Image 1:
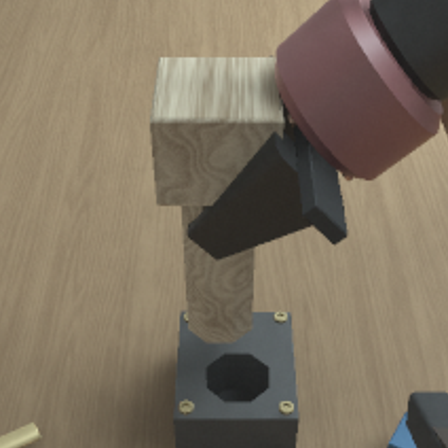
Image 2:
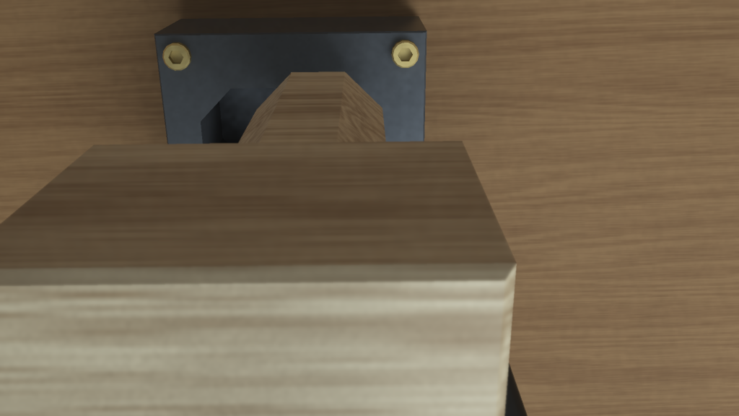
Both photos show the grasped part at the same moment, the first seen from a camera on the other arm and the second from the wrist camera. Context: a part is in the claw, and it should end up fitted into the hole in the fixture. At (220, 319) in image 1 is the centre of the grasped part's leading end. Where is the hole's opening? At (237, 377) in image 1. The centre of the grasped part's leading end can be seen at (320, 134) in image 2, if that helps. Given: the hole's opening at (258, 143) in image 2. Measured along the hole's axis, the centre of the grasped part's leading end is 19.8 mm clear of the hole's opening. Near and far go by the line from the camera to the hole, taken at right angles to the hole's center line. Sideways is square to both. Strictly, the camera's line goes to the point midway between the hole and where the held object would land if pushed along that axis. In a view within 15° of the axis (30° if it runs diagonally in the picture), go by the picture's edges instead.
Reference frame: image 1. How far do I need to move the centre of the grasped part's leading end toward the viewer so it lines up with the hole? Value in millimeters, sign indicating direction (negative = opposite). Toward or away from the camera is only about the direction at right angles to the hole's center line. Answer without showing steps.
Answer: +17.9

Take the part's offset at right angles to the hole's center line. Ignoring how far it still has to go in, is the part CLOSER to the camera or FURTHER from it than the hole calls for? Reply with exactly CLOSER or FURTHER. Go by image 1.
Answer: FURTHER
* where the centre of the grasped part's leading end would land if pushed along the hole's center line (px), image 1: (220, 349)
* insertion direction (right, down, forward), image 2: [0.00, -0.38, 0.93]
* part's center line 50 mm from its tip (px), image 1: (219, 233)
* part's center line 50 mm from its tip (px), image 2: (304, 215)
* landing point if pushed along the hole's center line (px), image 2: (324, 112)
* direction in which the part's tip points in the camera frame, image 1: [0.00, 0.67, 0.74]
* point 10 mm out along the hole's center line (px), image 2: (253, 155)
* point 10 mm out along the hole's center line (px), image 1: (237, 362)
